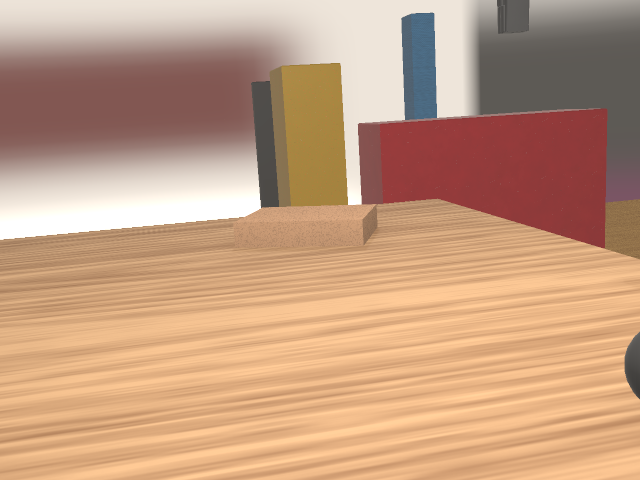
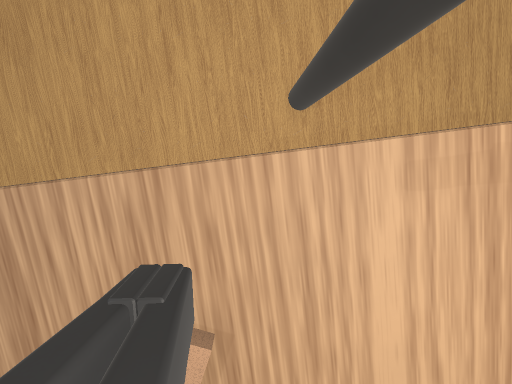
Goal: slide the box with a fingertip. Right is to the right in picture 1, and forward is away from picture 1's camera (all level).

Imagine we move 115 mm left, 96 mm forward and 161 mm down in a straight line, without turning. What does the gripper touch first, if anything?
Nothing
